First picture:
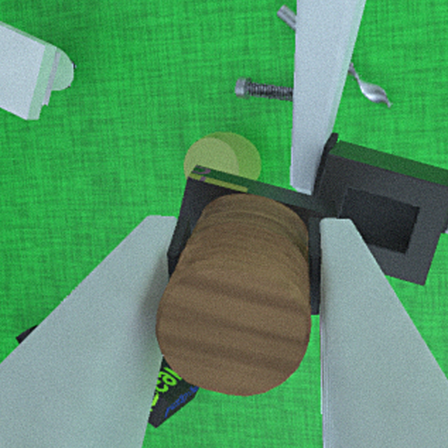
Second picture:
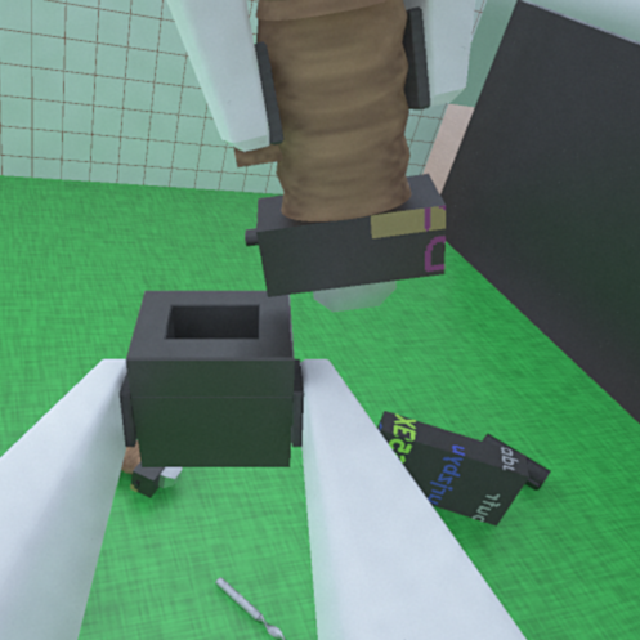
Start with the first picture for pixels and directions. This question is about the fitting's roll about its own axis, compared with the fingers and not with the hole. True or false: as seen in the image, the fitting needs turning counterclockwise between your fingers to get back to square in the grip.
True
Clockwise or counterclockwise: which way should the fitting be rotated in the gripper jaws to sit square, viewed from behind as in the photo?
Counterclockwise
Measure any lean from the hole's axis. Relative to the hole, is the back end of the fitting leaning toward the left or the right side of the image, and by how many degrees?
Toward the right side, 9 degrees
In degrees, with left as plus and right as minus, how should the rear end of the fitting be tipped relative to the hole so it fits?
+9°
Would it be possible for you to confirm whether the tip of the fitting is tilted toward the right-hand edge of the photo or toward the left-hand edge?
It is tilted toward the left-hand edge.
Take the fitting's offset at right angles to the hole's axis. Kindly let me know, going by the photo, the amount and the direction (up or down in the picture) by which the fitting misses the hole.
Up, 3.3 mm
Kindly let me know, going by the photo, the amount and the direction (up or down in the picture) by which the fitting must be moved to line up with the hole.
Down, 3.3 mm
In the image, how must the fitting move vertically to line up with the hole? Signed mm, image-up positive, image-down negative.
-3.3 mm
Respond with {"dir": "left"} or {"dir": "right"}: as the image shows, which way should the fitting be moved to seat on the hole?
{"dir": "right"}
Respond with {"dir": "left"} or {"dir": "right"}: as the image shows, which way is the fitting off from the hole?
{"dir": "left"}
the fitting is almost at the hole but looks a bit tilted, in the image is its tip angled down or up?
its tip is angled up.
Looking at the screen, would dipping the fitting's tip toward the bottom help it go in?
Yes
